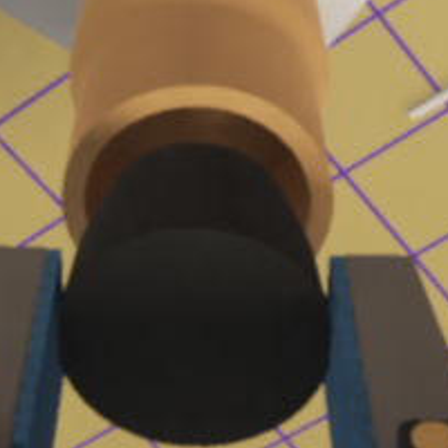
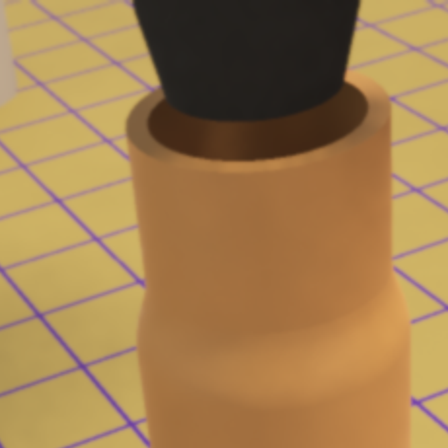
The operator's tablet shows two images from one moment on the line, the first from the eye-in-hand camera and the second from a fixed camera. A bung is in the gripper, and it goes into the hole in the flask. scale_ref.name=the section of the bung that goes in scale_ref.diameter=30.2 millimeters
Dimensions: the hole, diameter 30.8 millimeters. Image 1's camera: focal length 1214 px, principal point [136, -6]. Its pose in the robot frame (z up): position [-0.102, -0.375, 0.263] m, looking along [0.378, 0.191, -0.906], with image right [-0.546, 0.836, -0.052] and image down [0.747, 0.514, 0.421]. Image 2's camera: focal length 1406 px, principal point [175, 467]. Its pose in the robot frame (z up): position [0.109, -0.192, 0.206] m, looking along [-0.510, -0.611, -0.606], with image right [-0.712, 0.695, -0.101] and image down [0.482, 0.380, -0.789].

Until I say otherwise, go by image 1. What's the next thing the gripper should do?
It's lined up and straight, so slide it straight in.
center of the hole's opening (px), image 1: [196, 204]
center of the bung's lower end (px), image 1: [195, 222]
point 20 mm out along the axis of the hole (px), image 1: [195, 300]
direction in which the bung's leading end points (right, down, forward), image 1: [0.05, -0.42, 0.91]
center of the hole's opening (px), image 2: [257, 112]
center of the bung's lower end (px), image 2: [253, 84]
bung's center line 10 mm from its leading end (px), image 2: [248, 12]
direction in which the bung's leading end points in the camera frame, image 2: [0.10, 0.79, 0.60]
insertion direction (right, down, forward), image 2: [0.10, 0.79, 0.61]
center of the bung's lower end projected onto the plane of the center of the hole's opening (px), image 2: [255, 112]
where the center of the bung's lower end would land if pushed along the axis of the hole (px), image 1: [195, 204]
